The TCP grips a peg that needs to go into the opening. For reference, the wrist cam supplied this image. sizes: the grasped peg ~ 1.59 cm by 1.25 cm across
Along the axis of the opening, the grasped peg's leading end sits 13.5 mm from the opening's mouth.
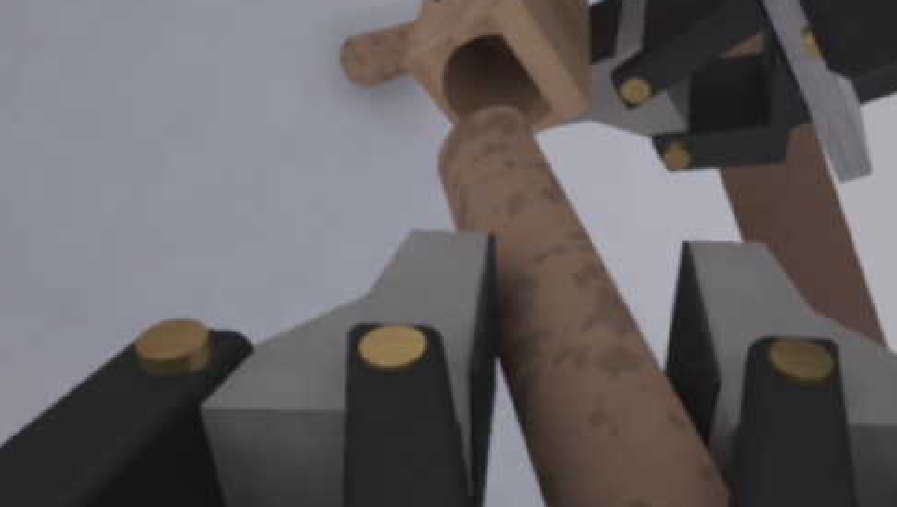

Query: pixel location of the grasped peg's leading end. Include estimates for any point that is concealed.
[498, 161]

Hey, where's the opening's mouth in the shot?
[499, 86]

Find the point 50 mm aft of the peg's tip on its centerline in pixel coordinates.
[622, 437]

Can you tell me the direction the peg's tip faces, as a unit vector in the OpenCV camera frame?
[-0.30, -0.56, 0.77]

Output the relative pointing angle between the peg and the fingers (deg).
16°

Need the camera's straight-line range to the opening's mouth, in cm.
11.9 cm

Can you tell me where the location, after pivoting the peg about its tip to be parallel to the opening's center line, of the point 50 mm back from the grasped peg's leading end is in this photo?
[459, 504]

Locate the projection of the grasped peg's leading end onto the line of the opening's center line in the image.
[492, 142]

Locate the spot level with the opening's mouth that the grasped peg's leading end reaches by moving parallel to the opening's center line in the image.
[504, 105]

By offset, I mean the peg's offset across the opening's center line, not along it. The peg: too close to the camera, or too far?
Too far

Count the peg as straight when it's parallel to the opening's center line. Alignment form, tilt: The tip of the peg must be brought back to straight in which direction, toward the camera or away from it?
The tip must be brought back 10° toward the camera.

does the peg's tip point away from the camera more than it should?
yes

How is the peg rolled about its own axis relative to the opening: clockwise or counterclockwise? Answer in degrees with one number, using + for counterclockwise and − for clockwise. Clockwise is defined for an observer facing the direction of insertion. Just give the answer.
-18

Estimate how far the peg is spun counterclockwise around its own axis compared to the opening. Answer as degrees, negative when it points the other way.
-18

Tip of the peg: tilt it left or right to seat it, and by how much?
Right by 15°

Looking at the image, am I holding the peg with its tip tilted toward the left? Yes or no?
Yes
